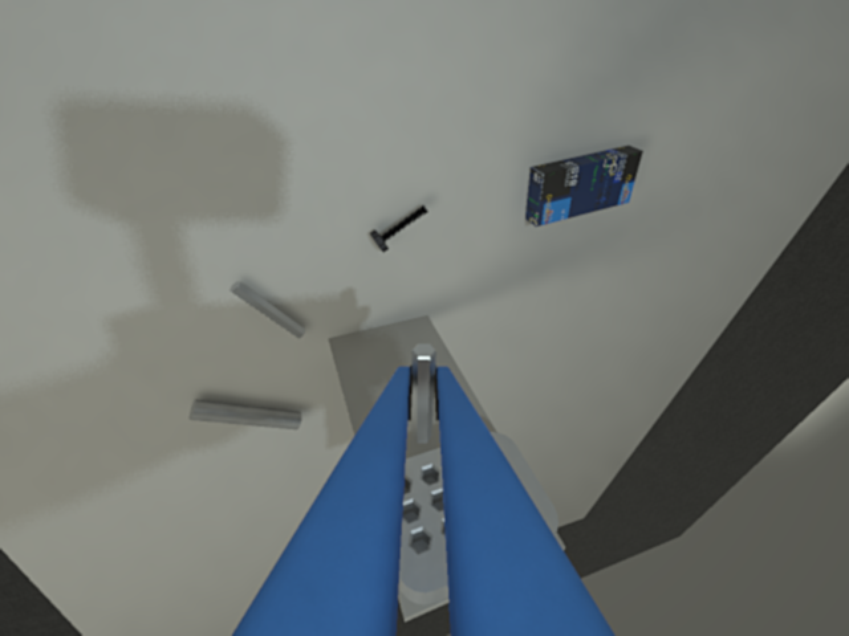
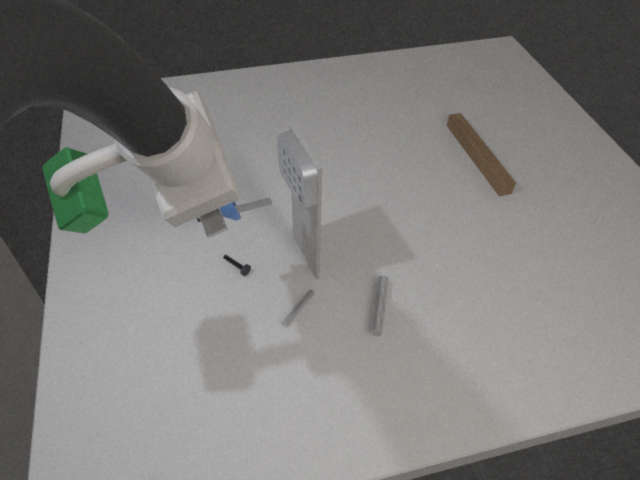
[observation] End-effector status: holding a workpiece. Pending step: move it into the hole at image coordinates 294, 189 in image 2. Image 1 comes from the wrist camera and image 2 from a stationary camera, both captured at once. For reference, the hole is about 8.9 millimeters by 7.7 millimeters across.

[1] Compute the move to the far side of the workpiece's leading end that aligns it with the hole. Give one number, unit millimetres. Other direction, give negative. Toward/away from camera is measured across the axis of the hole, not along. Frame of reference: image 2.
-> -0.8
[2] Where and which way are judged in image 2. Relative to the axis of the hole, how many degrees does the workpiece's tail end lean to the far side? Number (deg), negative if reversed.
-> -2.3
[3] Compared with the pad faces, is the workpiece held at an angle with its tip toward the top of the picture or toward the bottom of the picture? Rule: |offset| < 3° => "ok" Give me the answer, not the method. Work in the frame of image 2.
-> ok
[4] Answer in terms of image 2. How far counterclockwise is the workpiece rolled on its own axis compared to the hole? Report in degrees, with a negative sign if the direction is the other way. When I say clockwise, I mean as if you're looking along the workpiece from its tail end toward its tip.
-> -20.3
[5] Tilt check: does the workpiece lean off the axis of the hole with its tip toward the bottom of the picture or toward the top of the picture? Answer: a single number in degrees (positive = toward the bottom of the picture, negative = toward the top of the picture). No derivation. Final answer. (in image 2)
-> 1.9
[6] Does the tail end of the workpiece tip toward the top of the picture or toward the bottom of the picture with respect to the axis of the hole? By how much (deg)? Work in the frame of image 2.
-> up, 1.9°
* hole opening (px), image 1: [430, 474]
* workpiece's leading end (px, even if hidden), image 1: [421, 435]
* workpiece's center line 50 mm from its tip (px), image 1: [423, 358]
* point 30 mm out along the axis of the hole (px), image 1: [431, 437]
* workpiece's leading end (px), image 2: [270, 200]
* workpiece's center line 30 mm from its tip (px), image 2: [242, 208]
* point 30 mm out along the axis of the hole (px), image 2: [266, 197]
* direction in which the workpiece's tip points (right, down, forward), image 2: [0.91, -0.26, 0.32]
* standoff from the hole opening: 26.7 mm
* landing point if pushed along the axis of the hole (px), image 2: [295, 193]
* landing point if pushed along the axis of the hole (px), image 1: [421, 469]
